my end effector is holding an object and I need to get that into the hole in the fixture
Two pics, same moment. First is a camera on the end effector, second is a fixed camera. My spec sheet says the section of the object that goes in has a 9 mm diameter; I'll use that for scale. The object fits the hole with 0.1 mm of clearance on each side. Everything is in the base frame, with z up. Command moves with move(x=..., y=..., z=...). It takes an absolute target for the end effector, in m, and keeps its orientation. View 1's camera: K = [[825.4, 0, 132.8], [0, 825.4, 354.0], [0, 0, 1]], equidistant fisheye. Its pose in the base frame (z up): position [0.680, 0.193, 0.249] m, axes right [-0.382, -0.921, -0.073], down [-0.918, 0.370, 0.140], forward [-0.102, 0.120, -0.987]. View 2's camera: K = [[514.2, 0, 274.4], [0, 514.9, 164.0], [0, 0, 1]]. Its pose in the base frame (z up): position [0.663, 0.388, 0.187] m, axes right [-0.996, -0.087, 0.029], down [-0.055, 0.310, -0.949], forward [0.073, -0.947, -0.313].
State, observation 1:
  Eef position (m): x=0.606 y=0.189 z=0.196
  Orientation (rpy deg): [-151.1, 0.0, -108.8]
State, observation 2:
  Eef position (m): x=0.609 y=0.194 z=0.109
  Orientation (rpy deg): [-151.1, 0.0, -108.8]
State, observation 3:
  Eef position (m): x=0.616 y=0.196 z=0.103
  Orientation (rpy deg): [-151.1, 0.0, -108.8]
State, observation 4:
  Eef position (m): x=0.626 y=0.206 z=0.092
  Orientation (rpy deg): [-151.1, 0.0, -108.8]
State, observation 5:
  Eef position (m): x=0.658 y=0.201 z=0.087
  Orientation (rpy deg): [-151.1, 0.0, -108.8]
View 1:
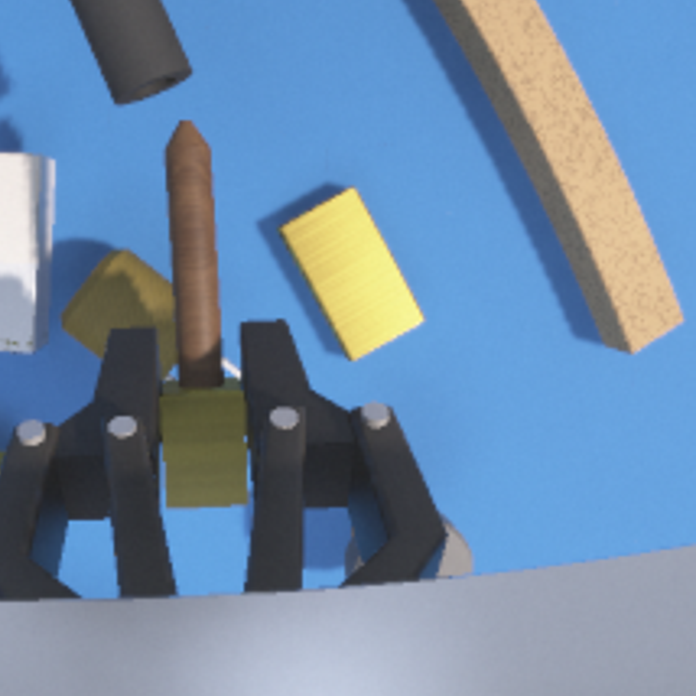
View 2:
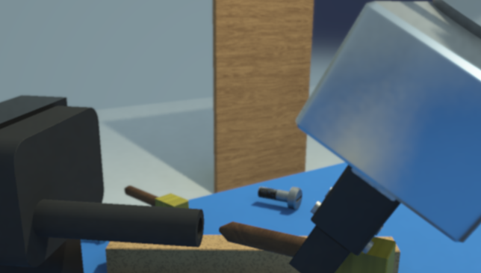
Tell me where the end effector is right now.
x=0.658 y=0.201 z=0.087
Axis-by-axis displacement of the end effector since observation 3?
x=0.042 y=0.005 z=-0.016
